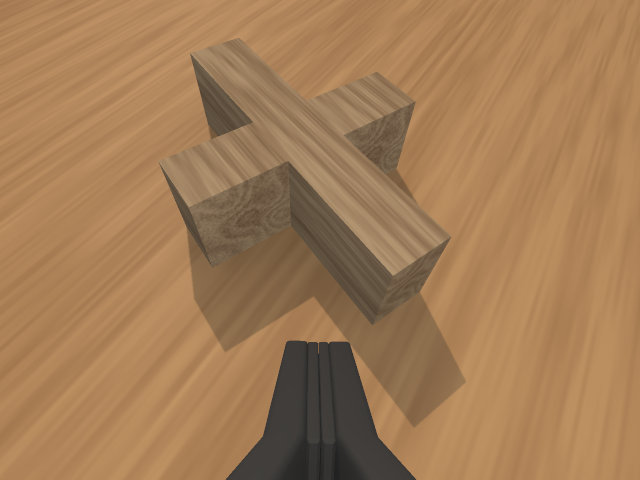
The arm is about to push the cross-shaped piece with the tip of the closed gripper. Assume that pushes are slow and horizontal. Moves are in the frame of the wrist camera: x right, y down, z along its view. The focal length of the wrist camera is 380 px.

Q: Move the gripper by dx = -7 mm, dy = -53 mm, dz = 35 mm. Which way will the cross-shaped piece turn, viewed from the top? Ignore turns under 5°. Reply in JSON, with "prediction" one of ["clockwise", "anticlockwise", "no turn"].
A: {"prediction": "no turn"}

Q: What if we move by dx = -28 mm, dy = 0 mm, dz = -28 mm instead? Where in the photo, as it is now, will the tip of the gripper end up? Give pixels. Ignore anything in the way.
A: (157, 442)

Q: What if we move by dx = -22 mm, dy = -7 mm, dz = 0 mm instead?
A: (229, 355)

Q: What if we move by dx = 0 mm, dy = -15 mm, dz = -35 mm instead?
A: (314, 369)
